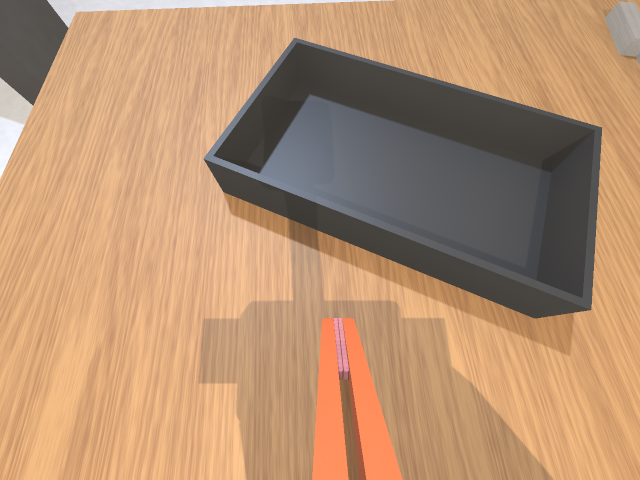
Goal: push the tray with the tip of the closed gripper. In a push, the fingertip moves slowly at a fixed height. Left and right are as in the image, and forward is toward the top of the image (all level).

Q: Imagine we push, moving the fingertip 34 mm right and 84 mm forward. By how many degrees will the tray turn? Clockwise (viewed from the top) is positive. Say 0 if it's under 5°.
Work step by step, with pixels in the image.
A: The push goes from (337, 321) to (387, 187).
In the image, it goes mostly up.
The center of mass is at (397, 168).
The push's line passes through the center of mass.
Pushing up, through the center of mass, slides it with almost no turn.
Answer: 0
